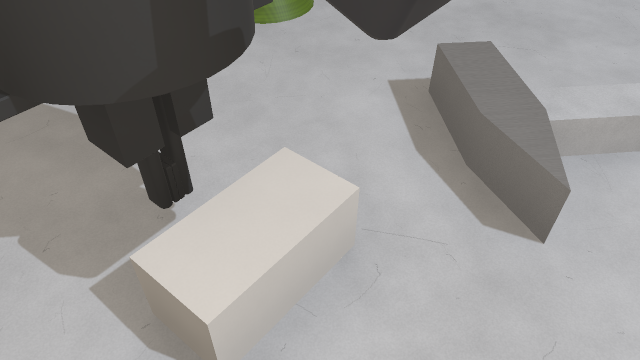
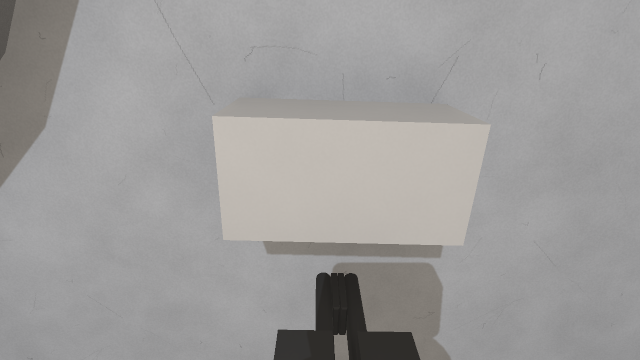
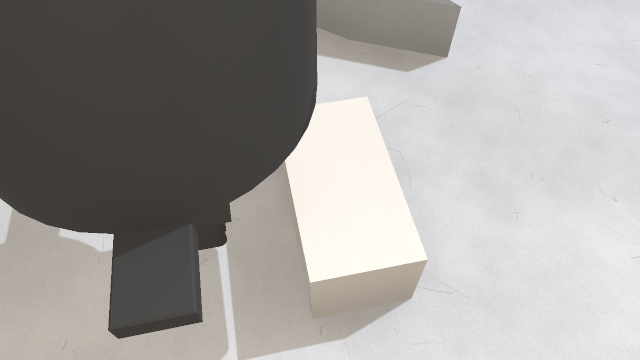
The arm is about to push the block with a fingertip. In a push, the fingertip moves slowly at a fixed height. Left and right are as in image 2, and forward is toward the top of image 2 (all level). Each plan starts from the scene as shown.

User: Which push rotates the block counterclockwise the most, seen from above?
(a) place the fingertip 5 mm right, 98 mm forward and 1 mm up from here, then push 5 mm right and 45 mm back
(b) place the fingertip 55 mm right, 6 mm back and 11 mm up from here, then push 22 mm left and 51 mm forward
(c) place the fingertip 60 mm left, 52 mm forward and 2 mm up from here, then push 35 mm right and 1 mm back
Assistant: (b)

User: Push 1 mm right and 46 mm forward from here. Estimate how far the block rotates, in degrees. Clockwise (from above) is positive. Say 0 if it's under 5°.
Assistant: 0

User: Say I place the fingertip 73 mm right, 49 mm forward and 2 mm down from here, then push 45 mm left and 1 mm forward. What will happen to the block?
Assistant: It slides along with almost no turn.

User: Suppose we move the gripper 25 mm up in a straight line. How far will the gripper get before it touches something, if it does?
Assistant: All the way

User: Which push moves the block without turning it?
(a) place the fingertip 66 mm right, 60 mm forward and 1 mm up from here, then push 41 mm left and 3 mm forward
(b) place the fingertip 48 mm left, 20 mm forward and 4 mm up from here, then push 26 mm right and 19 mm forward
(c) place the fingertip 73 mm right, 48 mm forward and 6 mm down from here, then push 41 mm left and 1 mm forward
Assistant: (c)

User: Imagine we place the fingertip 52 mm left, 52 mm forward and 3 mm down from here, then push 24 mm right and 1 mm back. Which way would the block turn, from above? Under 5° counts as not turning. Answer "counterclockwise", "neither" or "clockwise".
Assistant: neither

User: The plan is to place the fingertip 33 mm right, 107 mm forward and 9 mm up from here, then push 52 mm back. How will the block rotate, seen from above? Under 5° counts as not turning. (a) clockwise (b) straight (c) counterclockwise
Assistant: a

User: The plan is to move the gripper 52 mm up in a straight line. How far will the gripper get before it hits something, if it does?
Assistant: All the way

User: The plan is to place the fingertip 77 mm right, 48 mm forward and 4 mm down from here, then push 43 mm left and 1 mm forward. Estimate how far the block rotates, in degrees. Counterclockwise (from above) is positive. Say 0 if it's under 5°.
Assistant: 0
